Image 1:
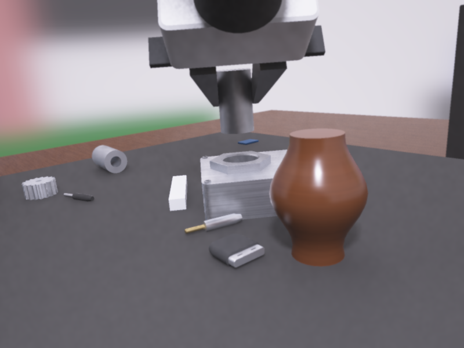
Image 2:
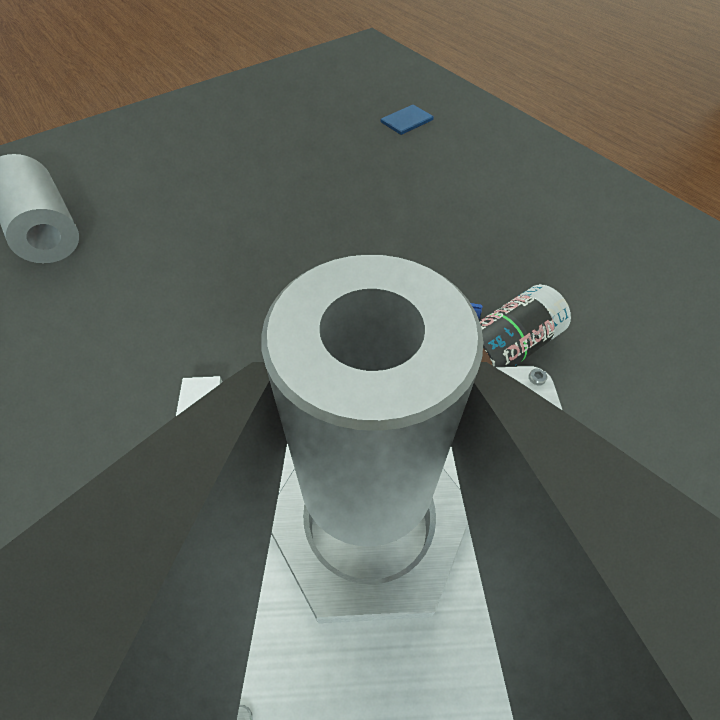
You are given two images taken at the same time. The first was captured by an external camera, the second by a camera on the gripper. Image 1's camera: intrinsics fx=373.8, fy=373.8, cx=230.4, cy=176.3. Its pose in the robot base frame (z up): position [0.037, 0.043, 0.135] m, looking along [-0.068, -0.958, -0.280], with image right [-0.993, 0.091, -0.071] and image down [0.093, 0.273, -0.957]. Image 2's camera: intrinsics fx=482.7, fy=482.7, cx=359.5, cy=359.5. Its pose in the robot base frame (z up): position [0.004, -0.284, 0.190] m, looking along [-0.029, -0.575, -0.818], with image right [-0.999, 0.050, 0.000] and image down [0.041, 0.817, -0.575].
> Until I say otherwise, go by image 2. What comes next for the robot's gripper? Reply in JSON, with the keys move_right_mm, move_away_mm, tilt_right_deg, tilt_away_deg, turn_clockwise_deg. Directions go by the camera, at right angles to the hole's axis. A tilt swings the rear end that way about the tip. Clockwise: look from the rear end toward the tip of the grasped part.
{"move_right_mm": 1.0, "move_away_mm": 0.1, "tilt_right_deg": 0, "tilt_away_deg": 0, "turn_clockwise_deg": 0}
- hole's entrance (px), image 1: [240, 157]
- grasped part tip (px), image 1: [237, 130]
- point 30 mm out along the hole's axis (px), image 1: [238, 128]
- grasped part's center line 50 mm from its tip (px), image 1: [234, 79]
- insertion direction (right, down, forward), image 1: [0.07, 0.96, 0.28]
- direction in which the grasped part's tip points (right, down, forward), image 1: [0.07, 0.96, 0.28]
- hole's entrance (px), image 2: [369, 512]
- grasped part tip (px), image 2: [367, 477]
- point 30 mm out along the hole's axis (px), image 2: [371, 474]
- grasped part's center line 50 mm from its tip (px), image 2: [370, 364]
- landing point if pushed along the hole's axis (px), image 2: [366, 512]
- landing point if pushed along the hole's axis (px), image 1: [239, 157]
